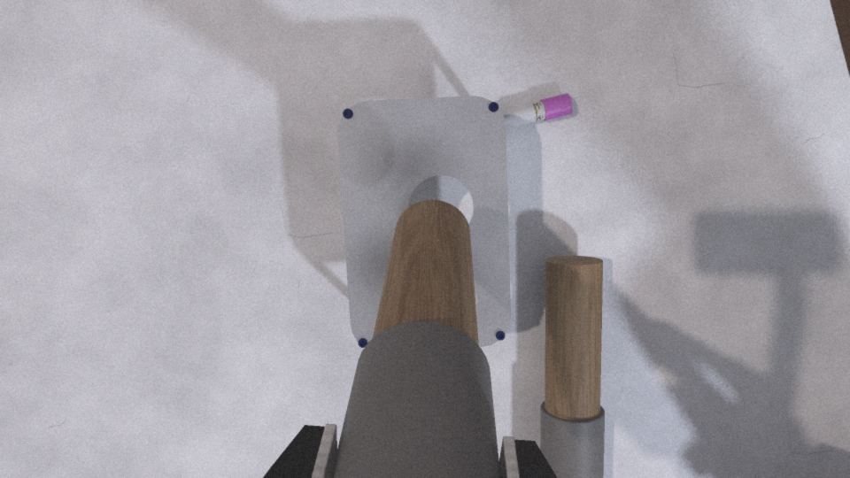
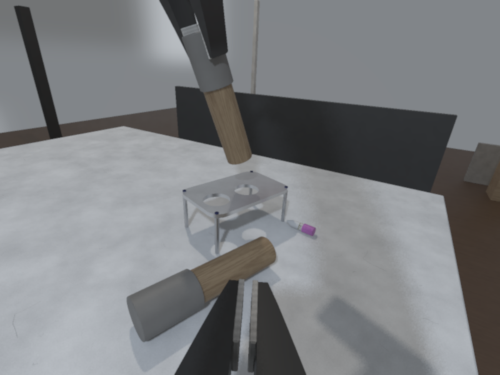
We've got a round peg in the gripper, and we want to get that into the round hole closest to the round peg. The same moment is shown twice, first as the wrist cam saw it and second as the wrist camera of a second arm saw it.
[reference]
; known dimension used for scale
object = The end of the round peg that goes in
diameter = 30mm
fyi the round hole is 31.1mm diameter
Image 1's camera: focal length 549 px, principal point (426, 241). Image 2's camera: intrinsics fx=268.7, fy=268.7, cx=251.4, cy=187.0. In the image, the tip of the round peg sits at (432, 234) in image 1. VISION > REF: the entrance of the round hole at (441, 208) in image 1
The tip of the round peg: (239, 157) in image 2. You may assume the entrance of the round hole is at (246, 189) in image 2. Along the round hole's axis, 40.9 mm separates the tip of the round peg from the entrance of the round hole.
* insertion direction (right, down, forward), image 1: [-0.02, -0.13, 0.99]
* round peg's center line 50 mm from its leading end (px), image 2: (227, 117)
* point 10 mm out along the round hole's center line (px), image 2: (246, 182)
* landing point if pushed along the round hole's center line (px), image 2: (238, 189)
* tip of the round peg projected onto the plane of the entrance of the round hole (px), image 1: (429, 224)

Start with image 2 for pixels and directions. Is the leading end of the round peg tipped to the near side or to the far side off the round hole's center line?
far side

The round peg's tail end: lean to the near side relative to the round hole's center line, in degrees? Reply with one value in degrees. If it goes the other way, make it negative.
9.2

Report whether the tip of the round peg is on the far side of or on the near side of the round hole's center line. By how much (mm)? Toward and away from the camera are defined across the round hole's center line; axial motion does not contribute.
near side, 0.2 mm

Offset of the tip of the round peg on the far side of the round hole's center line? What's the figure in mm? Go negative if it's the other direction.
-0.2

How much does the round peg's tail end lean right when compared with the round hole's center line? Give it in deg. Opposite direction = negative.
-17.0

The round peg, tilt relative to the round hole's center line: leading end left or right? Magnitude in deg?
right, 17.0 degrees

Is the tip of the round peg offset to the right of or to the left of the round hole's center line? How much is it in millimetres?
left, 9.2 mm

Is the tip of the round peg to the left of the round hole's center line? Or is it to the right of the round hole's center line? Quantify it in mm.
left, 9.2 mm

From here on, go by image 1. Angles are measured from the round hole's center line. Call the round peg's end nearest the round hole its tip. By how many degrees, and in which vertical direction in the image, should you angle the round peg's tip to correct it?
18.9° down

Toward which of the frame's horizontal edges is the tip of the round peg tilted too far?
Toward the top edge
